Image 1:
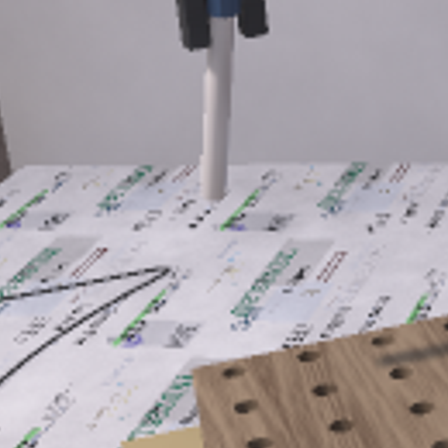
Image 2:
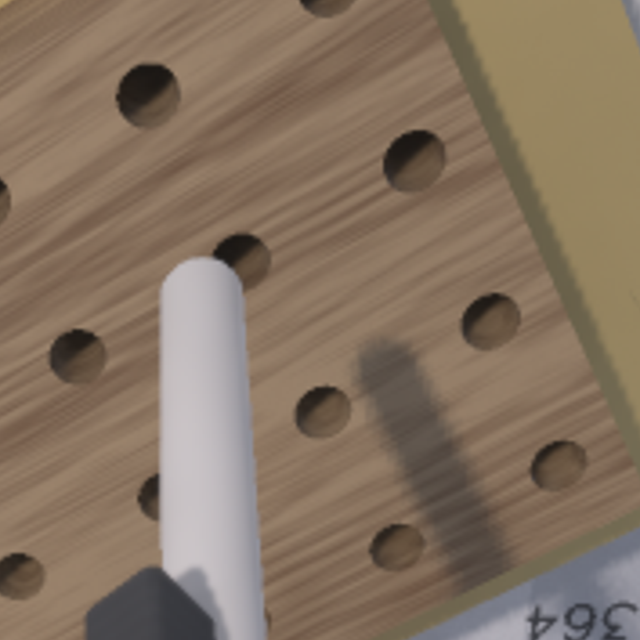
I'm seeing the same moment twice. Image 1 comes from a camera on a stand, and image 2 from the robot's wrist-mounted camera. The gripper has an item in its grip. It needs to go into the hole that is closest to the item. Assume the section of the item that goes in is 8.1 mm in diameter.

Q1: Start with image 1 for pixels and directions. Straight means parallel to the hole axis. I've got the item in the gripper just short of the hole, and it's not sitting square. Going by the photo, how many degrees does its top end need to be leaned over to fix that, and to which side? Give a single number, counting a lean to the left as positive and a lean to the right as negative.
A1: 10°
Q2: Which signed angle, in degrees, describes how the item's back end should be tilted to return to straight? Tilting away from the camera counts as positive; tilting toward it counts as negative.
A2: +8°
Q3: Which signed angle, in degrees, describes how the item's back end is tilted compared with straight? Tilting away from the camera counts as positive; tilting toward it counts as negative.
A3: -8°
